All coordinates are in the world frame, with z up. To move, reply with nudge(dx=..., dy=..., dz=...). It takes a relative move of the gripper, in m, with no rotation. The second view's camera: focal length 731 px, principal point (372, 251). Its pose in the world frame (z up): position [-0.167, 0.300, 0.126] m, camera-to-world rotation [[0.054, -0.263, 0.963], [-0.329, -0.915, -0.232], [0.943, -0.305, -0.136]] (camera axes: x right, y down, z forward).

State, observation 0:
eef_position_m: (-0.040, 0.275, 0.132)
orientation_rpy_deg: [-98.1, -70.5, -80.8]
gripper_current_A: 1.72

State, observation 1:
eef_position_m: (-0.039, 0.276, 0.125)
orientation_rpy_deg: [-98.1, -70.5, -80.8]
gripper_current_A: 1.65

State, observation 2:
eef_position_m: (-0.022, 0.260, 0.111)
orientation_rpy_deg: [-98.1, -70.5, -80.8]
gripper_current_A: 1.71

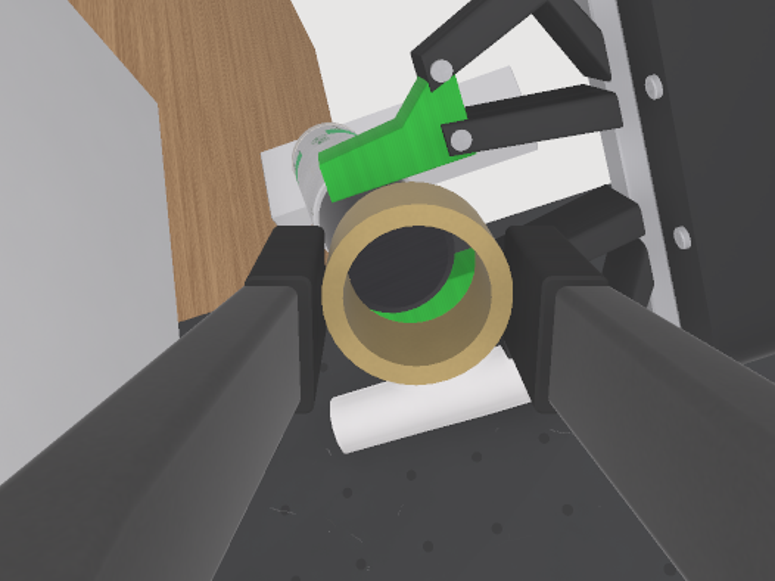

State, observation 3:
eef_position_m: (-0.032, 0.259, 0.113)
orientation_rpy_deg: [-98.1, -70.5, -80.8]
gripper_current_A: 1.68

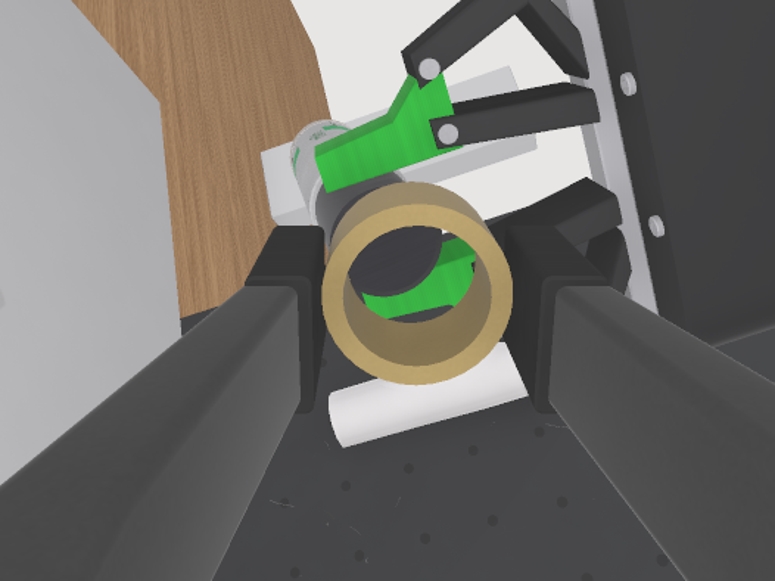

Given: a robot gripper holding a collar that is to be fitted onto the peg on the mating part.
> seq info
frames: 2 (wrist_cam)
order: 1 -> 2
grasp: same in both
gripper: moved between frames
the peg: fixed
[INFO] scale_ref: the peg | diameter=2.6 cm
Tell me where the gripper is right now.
(-0.032, 0.259, 0.113)
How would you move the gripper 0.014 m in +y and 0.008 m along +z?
nudge(dx=0.000, dy=0.014, dz=0.008)
